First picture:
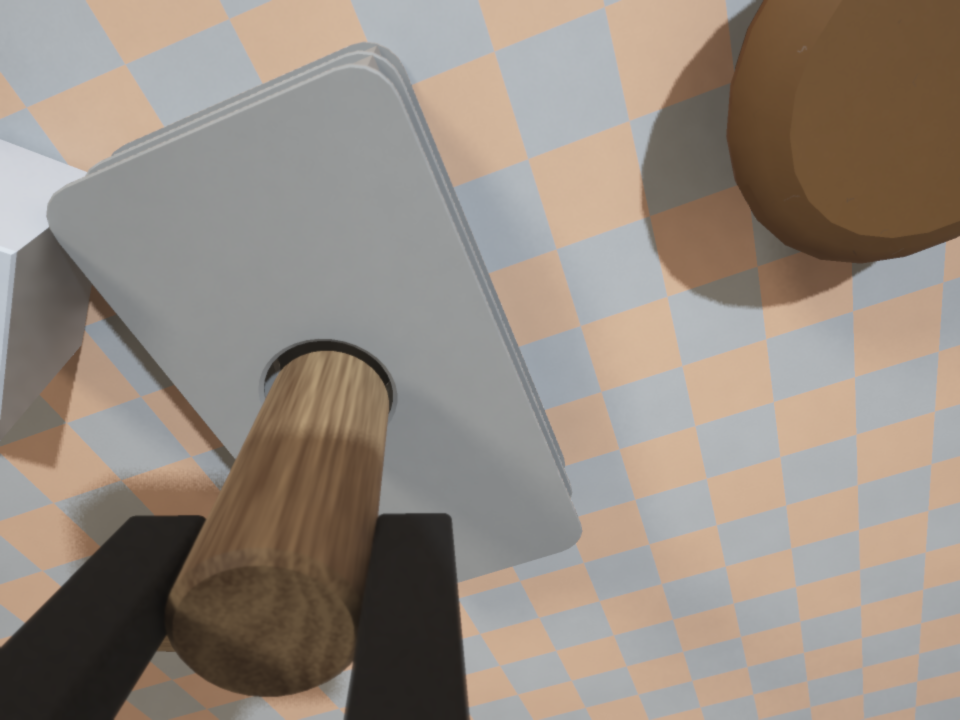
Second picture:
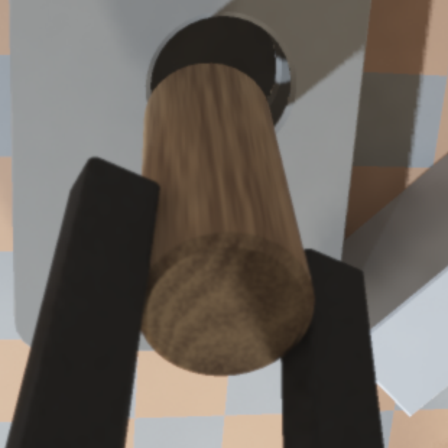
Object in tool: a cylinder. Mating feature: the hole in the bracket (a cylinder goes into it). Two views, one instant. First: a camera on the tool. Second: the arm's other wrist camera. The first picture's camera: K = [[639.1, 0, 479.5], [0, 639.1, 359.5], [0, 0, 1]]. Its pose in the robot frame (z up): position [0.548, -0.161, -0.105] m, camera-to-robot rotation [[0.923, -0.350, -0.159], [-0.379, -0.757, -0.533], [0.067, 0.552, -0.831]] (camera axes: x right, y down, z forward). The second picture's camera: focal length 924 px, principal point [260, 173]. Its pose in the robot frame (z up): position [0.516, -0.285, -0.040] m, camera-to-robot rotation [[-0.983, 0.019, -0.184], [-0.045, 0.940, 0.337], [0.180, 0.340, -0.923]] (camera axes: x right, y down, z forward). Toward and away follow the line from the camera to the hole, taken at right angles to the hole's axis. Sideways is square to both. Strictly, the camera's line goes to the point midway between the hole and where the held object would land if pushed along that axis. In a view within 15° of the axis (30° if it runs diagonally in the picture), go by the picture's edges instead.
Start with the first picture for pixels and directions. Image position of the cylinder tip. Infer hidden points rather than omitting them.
[331, 401]
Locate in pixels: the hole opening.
[328, 396]
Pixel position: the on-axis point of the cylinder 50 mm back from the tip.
[287, 554]
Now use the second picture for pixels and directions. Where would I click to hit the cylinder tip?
[207, 119]
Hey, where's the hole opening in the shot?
[222, 87]
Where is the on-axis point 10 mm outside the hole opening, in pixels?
[229, 100]
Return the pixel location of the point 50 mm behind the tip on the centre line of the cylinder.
[220, 254]
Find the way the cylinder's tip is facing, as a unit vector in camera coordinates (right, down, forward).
[-0.09, -0.48, 0.87]
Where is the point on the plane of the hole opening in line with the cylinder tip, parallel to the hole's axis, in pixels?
[201, 106]
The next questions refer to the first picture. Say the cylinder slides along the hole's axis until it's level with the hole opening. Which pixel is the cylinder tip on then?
[336, 377]
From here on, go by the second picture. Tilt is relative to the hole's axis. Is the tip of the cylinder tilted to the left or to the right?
The tip is tilted to the right.
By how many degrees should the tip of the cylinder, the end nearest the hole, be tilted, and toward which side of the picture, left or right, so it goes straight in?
8° to the left
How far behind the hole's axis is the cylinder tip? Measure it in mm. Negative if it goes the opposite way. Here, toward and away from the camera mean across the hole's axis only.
1.8
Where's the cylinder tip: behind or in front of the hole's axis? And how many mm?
behind, 1.8 mm
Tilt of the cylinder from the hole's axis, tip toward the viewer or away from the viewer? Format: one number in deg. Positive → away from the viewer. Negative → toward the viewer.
-6
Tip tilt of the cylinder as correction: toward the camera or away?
As correction, the tip should be tilted 6° away from the camera.
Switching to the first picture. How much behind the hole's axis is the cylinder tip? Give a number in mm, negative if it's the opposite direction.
-6.0
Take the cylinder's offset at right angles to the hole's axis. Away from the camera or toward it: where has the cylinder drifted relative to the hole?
Toward it
